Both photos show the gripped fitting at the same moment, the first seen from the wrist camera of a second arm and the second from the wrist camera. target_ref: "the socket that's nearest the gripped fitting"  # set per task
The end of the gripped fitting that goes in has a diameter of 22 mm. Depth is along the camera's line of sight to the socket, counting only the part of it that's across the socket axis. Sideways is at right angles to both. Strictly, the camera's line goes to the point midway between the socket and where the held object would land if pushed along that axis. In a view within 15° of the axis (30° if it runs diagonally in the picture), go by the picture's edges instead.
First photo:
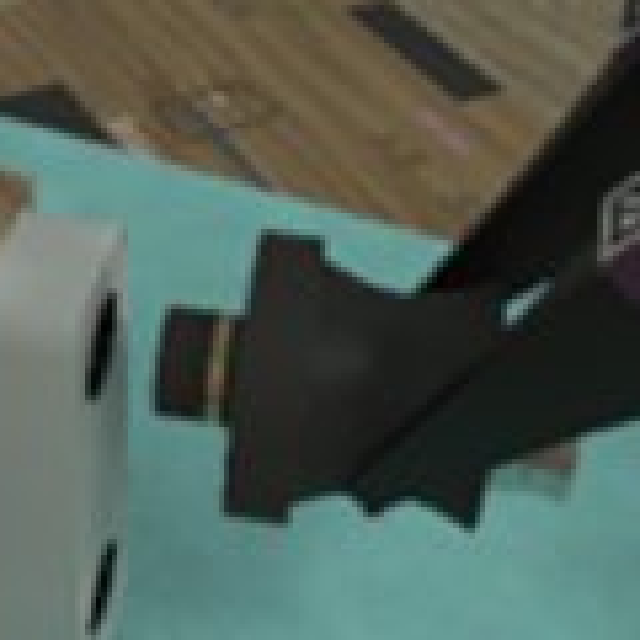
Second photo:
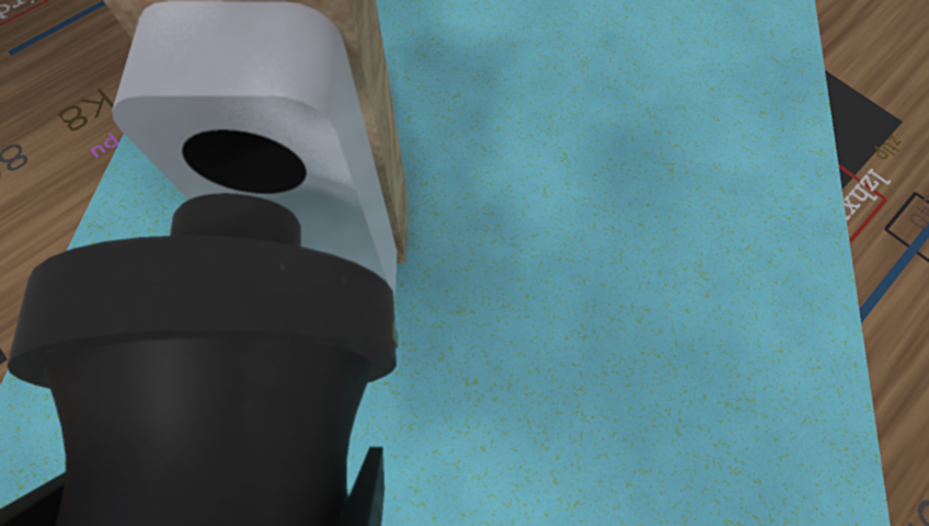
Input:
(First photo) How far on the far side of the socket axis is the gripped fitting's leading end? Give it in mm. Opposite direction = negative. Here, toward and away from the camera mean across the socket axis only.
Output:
0.6
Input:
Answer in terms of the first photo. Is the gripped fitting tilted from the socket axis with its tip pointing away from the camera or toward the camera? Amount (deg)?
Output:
toward, 3°
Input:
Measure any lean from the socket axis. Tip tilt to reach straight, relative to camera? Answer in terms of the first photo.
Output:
3° away from the camera.
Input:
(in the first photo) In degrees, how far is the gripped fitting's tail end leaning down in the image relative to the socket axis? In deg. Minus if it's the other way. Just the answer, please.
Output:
-3
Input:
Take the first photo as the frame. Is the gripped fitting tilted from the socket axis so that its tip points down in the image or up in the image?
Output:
down
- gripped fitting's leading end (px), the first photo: (161, 359)
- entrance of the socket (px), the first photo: (102, 347)
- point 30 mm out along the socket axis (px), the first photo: (252, 375)
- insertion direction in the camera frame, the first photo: [-0.97, -0.17, 0.17]
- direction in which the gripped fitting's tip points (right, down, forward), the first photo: [-0.98, -0.13, 0.12]
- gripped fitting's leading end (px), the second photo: (240, 221)
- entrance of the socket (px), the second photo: (246, 165)
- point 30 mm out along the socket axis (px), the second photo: (222, 313)
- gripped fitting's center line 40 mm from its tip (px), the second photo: (221, 447)
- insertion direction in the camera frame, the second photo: [-0.02, -0.92, 0.38]
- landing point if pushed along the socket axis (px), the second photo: (249, 166)
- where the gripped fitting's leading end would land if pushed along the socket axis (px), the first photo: (102, 348)
